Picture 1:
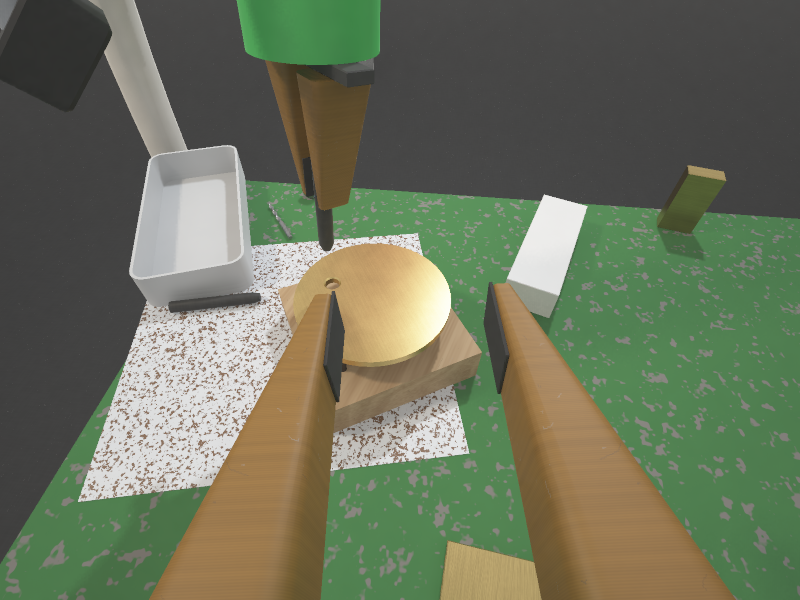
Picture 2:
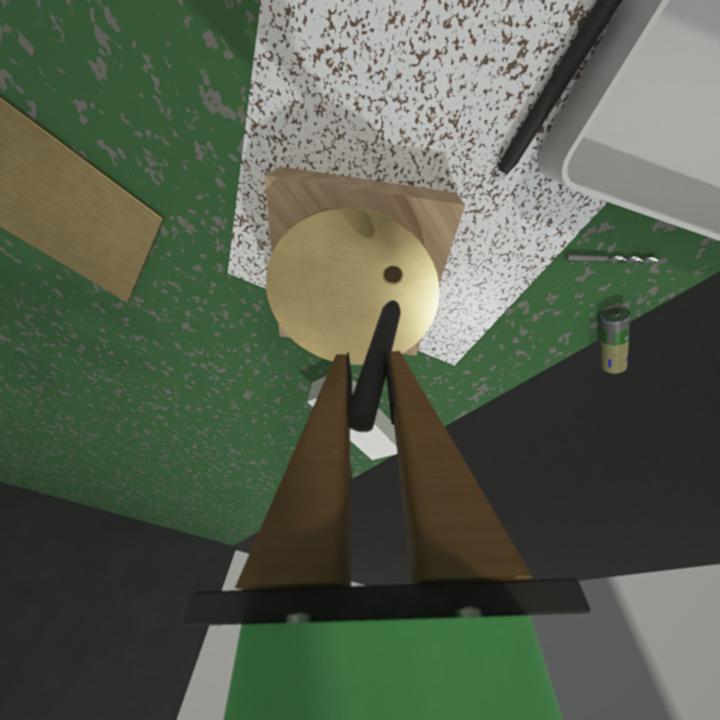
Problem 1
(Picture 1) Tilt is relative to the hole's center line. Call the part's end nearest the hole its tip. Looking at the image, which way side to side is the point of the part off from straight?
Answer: Left

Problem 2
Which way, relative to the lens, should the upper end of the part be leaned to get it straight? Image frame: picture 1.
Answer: Away from the lens
